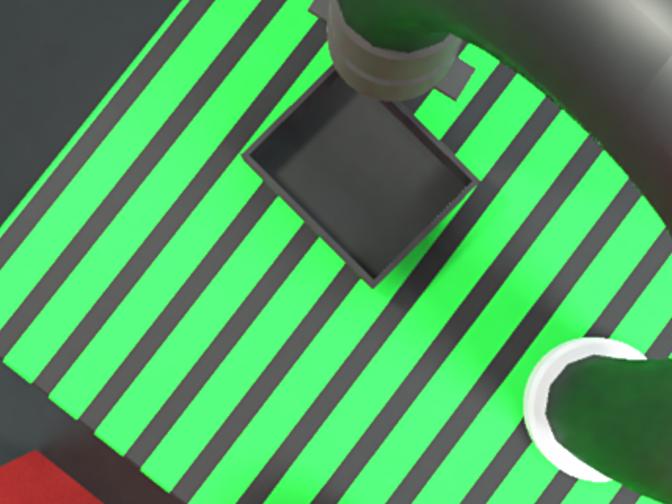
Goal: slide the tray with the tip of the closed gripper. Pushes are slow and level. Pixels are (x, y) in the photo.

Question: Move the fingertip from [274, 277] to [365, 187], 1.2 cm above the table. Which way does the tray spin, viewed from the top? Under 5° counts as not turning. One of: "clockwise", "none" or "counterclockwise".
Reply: counterclockwise
